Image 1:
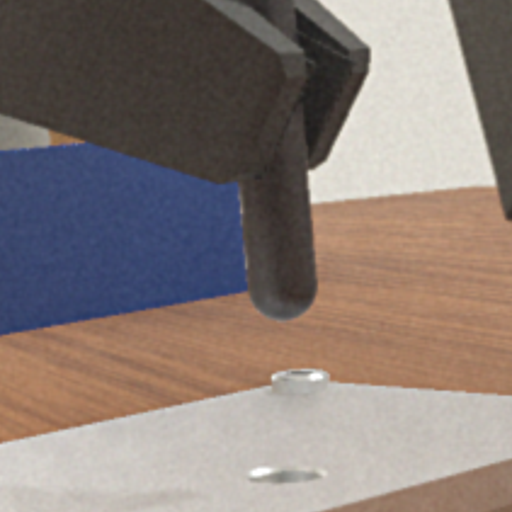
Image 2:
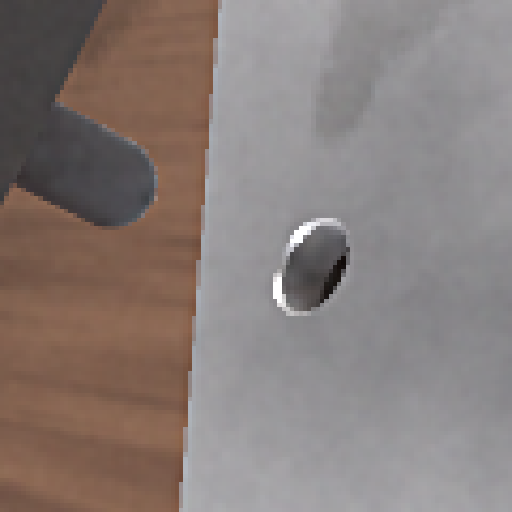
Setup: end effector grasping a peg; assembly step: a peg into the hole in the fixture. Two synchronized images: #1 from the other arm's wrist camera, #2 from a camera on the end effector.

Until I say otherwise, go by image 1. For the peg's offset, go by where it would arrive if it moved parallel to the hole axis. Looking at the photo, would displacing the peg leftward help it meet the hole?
Yes

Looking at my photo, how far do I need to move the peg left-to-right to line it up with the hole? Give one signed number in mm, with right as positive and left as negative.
-1 mm

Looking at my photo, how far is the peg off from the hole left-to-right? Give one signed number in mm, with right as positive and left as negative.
+1 mm
